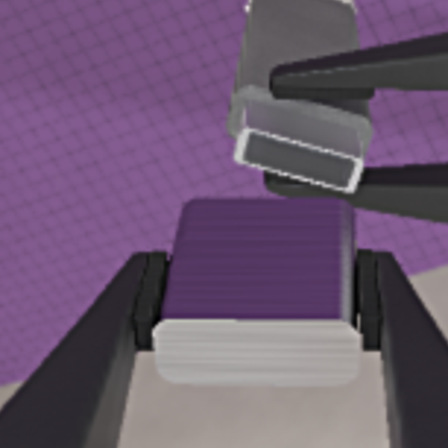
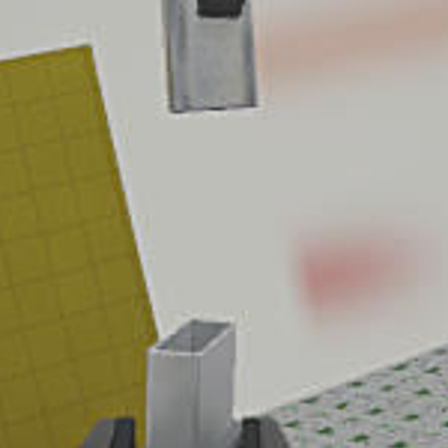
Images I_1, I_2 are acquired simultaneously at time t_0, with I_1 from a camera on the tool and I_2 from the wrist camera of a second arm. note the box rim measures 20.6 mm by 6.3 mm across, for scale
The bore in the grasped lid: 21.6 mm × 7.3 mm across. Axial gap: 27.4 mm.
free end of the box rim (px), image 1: [298, 160]
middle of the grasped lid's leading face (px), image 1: [268, 227]
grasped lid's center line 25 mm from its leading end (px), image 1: [257, 336]
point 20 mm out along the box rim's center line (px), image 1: [298, 213]
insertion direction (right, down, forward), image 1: [-0.02, -0.25, 0.97]
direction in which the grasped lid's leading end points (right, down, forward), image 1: [0.00, -0.35, 0.94]
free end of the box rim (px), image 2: [194, 335]
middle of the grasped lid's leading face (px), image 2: [210, 110]
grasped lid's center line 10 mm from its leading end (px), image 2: [205, 29]
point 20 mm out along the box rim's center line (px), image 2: [200, 172]
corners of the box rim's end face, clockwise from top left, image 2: [145, 351], [191, 317], [238, 321], [198, 356]
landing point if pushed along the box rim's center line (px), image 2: [203, 328]
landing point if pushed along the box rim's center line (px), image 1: [273, 154]
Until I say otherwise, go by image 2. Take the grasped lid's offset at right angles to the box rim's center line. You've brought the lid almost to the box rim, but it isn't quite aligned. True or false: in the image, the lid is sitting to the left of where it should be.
False
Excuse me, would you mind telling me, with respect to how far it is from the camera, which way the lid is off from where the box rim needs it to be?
Too far from the camera
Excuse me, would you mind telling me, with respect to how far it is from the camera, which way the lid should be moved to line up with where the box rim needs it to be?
Nearer the camera
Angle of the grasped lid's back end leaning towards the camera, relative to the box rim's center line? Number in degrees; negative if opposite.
-1
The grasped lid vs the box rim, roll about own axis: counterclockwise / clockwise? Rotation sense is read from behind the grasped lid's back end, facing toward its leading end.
counterclockwise
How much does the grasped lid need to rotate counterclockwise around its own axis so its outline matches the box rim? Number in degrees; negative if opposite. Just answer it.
-17
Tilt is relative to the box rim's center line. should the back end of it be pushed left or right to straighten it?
right
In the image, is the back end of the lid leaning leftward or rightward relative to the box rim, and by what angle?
Leftward, 6°
